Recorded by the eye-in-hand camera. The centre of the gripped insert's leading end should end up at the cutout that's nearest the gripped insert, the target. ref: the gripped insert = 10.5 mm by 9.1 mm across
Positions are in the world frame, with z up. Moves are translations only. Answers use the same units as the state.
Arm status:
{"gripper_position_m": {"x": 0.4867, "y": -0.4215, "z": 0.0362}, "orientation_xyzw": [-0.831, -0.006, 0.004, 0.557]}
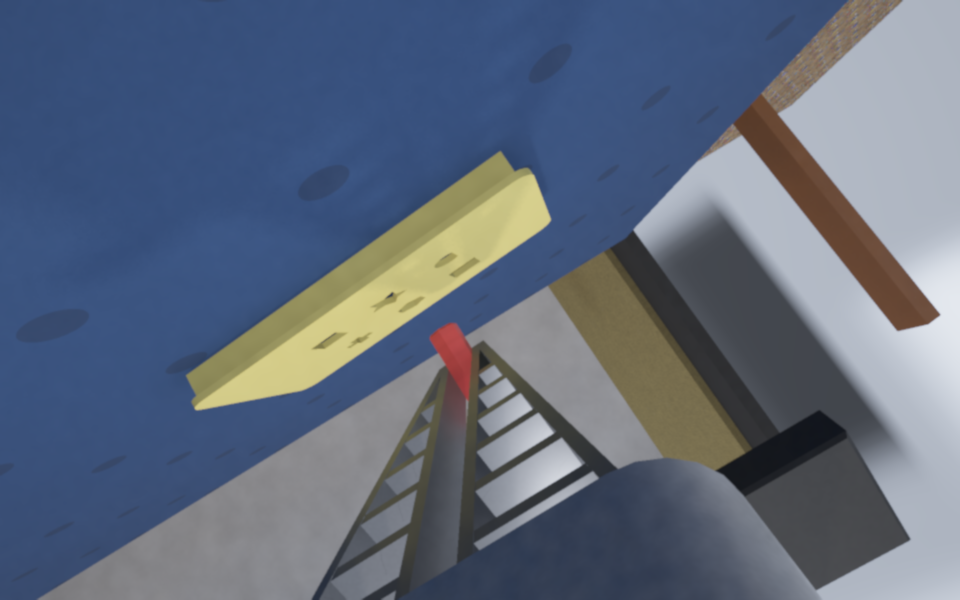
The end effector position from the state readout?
{"x": 0.4867, "y": -0.4215, "z": 0.0362}

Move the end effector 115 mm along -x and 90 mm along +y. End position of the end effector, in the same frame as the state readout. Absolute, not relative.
{"x": 0.3717, "y": -0.3315, "z": 0.0362}
